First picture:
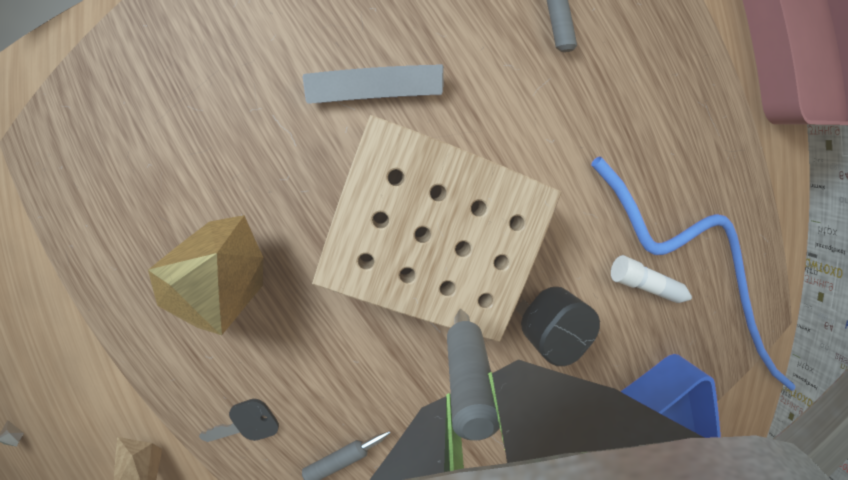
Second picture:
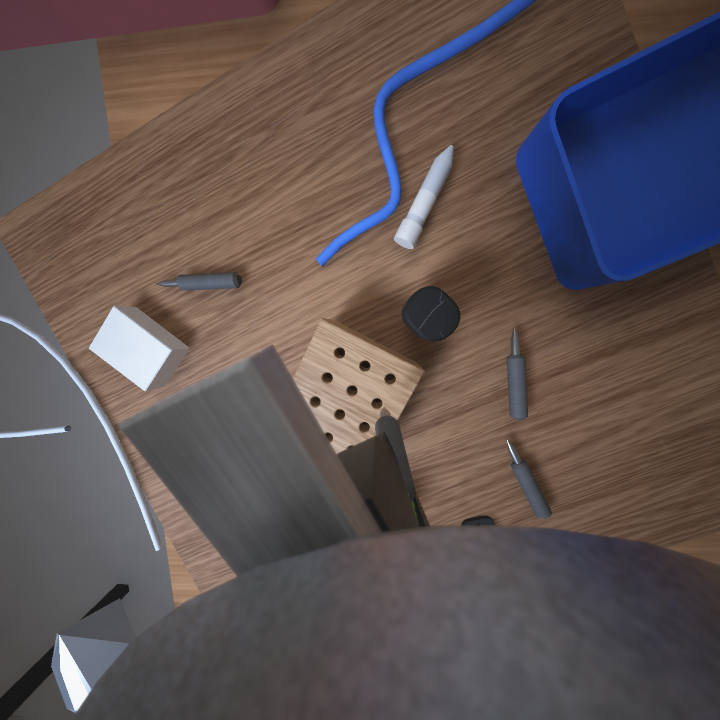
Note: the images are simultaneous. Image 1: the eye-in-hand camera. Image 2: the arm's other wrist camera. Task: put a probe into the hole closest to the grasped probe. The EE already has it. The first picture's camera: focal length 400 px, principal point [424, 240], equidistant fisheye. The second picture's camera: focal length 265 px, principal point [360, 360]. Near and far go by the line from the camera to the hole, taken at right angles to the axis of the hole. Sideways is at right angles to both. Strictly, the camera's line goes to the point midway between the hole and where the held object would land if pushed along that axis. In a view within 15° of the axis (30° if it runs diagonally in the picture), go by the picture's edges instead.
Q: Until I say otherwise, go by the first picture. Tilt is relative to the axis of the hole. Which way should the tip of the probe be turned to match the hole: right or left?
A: Left
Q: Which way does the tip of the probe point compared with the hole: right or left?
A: Right
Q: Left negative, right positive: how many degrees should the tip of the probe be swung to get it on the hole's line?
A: -9°
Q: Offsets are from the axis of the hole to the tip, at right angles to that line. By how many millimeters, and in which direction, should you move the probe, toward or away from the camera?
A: 3.9 mm toward the camera
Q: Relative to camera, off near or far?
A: Far
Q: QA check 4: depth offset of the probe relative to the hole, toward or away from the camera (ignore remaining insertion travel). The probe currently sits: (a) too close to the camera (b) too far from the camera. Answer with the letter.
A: b
